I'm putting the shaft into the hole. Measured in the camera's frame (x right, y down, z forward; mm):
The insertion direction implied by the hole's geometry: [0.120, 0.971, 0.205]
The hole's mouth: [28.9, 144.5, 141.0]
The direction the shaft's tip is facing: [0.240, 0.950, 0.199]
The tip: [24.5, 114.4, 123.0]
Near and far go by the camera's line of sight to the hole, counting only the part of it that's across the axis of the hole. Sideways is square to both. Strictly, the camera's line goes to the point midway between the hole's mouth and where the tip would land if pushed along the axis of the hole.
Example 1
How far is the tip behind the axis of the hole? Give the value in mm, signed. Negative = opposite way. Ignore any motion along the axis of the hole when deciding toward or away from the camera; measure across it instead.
-11.3

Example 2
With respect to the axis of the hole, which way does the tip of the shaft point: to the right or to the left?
Right

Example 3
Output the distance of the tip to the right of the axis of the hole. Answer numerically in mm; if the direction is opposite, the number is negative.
0.6
